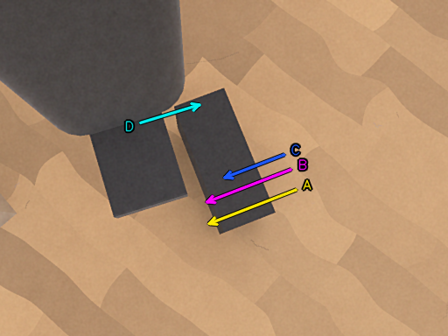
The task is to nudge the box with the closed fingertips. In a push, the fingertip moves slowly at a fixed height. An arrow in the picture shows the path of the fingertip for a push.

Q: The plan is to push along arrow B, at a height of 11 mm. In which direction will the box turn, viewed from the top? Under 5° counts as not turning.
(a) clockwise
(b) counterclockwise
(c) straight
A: a
